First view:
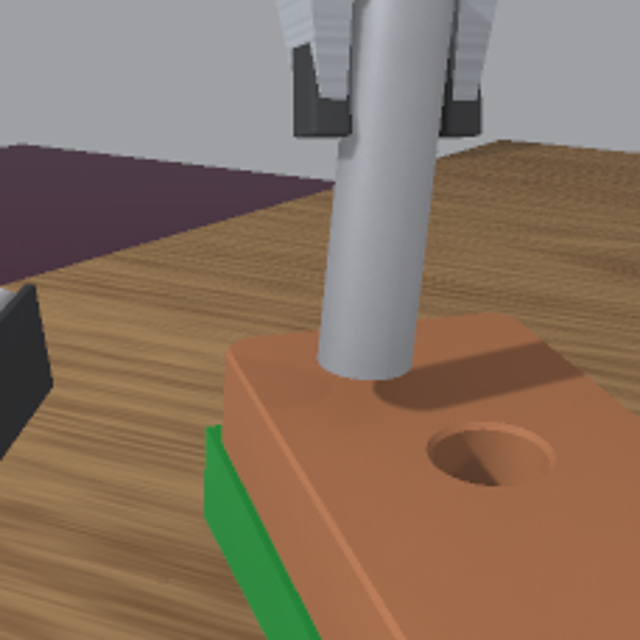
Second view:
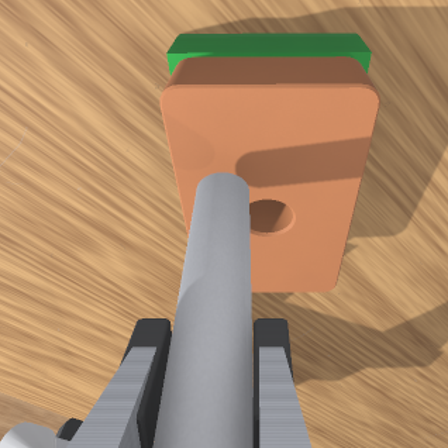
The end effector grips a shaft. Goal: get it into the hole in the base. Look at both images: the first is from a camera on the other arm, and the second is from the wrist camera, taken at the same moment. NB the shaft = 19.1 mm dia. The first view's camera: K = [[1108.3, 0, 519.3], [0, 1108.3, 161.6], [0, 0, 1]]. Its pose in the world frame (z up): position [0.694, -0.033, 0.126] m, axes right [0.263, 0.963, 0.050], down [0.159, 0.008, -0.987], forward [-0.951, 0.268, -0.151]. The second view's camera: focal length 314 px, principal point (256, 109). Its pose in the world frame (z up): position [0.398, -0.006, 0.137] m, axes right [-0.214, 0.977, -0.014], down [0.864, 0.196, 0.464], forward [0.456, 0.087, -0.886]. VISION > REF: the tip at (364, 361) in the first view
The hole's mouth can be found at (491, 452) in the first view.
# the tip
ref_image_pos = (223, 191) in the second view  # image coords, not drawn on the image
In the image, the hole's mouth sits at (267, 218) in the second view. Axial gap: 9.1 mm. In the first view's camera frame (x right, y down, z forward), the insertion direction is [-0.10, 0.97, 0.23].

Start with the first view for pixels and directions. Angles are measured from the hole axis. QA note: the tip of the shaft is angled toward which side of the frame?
Left

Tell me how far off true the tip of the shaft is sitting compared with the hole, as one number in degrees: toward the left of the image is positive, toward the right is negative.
2.0°

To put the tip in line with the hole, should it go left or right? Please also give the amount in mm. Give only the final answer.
26 mm right

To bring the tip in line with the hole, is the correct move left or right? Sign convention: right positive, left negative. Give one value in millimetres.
26

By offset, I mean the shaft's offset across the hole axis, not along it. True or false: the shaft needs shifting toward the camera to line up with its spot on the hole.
True

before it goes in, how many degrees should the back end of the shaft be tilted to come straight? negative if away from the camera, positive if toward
+2.1°

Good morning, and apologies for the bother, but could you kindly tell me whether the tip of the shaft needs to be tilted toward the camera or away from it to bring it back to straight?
Away
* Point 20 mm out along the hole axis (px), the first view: (500, 355)
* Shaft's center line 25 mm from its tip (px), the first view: (377, 243)
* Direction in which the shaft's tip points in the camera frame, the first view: [-0.13, 0.97, 0.20]
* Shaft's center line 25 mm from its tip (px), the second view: (218, 255)
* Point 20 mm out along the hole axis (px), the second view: (267, 263)
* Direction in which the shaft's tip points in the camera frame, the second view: [-0.03, -0.53, 0.85]
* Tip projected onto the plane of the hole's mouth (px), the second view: (225, 173)
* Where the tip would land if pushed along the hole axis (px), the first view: (362, 402)
